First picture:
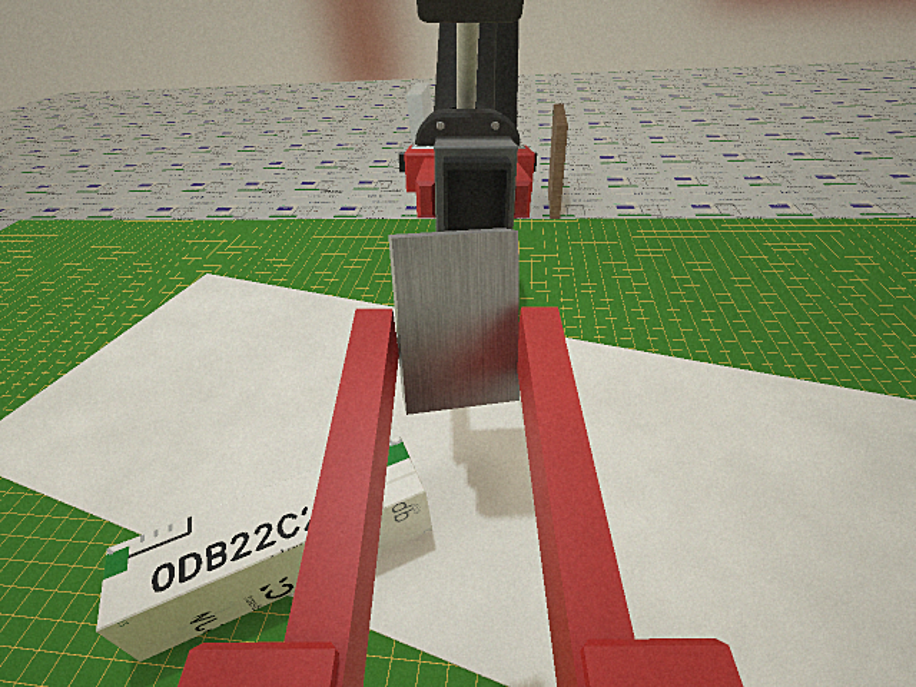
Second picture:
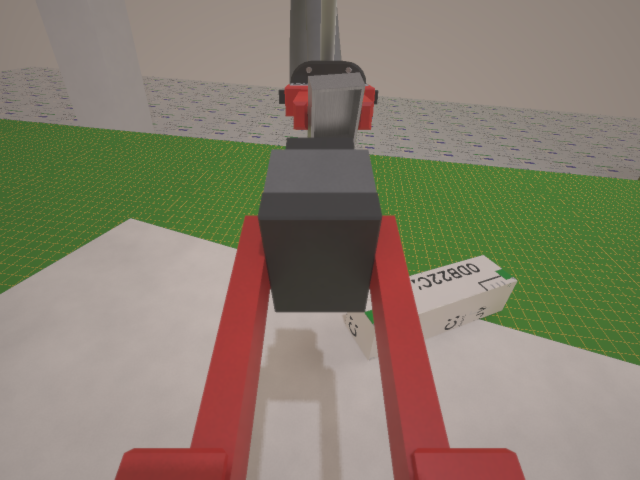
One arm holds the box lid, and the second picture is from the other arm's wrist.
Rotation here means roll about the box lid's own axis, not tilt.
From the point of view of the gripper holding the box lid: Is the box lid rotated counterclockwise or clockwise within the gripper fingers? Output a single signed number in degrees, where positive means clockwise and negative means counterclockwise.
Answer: -2
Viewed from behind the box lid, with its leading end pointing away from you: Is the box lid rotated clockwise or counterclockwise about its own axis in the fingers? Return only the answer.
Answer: counterclockwise
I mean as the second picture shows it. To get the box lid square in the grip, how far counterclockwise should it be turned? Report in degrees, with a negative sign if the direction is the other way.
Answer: 2
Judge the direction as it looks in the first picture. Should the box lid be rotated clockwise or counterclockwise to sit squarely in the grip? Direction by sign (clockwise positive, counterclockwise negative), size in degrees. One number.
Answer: 2
